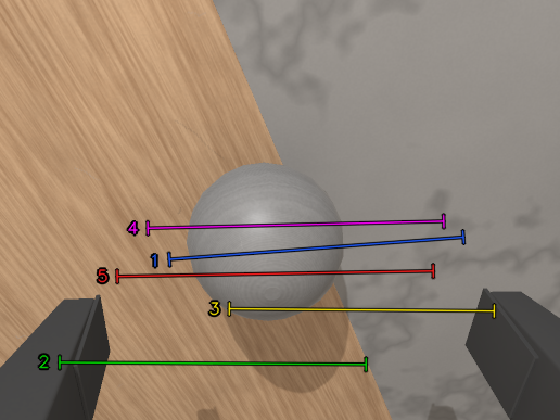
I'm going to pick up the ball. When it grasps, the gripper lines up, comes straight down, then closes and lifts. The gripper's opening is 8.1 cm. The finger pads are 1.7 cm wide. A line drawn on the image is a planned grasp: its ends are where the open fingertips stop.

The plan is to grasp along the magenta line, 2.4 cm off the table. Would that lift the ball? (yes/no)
yes
